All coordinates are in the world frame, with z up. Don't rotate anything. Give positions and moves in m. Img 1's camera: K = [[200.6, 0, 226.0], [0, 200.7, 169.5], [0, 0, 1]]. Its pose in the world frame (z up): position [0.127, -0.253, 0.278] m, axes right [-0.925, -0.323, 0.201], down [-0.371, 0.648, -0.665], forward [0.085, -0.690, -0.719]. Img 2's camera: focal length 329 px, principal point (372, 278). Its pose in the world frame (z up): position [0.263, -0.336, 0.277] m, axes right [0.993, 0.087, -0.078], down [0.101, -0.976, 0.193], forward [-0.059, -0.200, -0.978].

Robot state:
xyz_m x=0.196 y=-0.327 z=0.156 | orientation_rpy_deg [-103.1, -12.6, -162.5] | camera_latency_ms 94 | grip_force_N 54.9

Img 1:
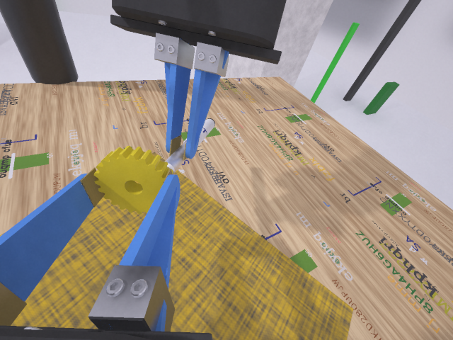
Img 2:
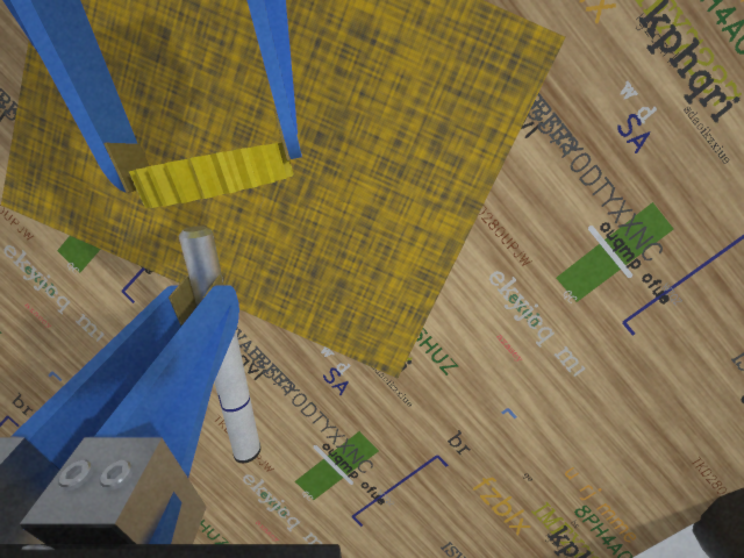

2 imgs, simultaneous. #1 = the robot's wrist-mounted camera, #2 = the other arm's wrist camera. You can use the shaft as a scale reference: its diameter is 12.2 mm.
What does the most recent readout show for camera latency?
94 ms
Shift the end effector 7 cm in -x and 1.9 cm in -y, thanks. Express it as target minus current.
x=-0.070 y=-0.019 z=0.000
